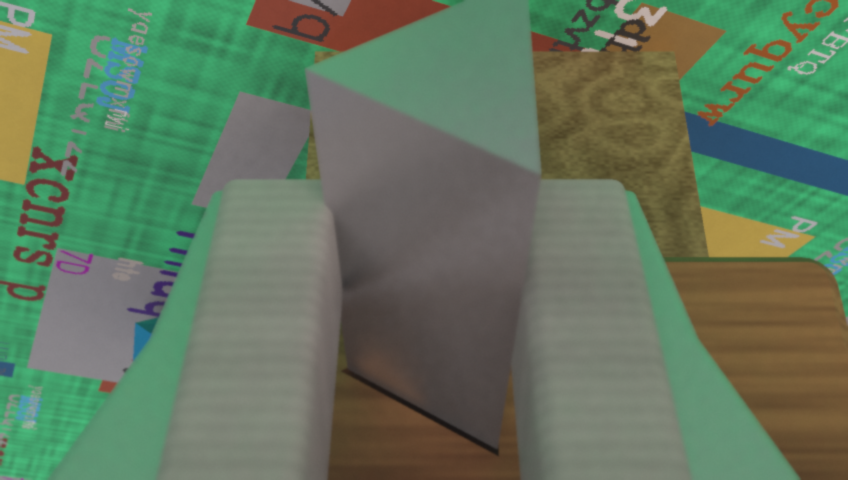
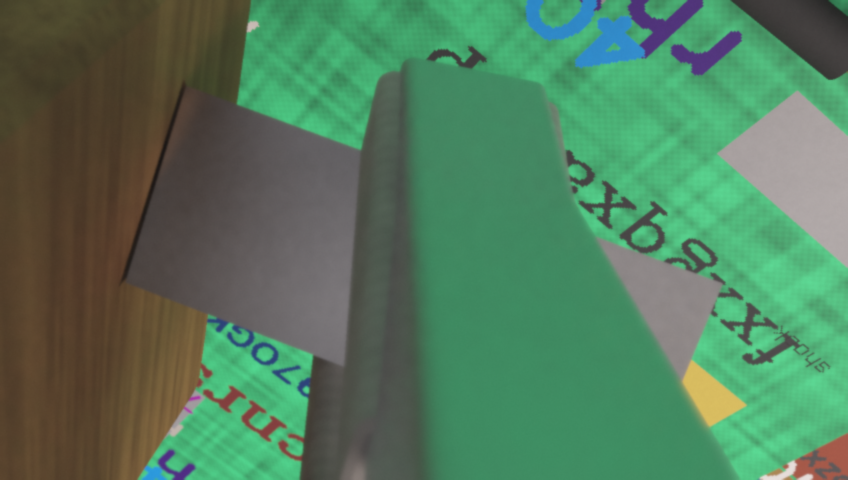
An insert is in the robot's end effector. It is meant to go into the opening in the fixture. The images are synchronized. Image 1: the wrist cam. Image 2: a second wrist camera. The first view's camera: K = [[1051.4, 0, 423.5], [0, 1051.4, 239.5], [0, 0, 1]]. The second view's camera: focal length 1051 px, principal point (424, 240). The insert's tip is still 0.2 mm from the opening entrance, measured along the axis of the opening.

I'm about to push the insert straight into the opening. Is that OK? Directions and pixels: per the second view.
Yes. It's lined up and straight, so slide it straight in.
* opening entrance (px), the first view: (443, 371)
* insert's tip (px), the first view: (445, 368)
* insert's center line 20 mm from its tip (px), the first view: (449, 266)
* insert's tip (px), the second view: (176, 180)
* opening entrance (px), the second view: (174, 179)
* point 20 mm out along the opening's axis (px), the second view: (391, 262)
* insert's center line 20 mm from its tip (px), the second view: (394, 262)
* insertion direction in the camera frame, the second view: [-0.93, -0.35, 0.08]
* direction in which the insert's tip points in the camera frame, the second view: [-0.93, -0.35, 0.07]
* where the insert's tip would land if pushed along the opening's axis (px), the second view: (174, 180)
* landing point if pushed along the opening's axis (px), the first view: (445, 369)
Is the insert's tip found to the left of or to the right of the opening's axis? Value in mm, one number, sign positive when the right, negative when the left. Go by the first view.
0
